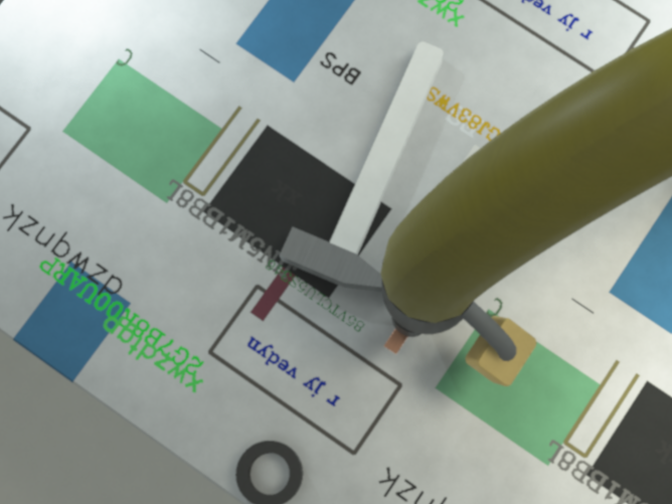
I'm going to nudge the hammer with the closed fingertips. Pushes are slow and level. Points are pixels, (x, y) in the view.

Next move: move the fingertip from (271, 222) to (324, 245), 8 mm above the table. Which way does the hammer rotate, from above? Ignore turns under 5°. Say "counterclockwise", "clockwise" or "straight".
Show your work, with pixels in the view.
In the view, it goes mostly right.
The center of mass is at (338, 250).
The push's line passes through the center of mass.
Pushing right, through the center of mass, slides it with almost no turn.
Answer: straight
